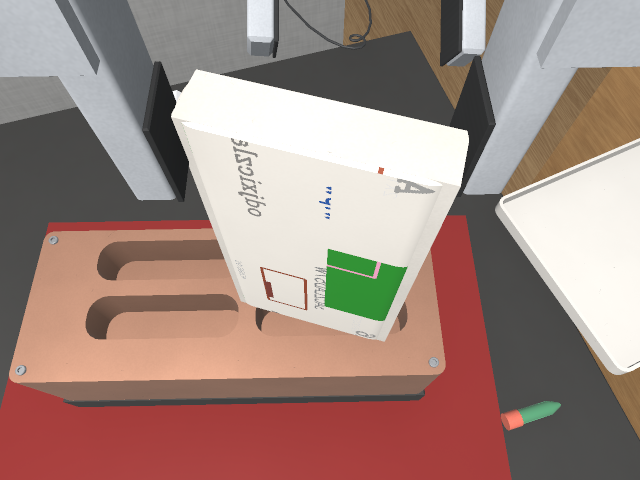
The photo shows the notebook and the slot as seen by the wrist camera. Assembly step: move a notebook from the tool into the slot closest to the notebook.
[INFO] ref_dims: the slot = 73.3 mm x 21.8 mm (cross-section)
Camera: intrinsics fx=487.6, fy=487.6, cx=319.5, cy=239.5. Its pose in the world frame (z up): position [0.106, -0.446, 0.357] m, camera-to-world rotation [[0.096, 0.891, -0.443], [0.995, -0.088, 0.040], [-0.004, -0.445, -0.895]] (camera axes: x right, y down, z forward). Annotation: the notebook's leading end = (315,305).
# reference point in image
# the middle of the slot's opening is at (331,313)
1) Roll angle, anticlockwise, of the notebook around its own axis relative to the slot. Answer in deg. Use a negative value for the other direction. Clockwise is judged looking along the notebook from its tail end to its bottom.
-17
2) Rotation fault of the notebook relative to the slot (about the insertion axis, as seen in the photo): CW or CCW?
CW
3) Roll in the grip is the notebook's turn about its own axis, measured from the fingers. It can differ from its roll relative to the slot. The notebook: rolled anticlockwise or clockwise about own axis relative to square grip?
Clockwise
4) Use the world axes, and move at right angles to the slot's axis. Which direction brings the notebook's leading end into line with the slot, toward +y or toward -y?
+y
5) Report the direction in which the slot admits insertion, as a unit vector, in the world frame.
[0.00, 0.00, -1.00]
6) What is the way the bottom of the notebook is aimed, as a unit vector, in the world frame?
[0.01, -0.02, -1.00]
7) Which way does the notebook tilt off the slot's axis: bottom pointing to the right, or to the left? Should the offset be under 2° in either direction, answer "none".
none
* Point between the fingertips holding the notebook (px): (319,169)
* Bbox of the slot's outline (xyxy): [255, 291, 407, 336]
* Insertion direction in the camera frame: [0.00, 0.45, 0.90]
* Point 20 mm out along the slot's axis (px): (332,299)
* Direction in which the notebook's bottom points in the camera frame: [-0.01, 0.45, 0.89]
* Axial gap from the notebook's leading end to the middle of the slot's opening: 11.2 mm
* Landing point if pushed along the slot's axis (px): (315,312)
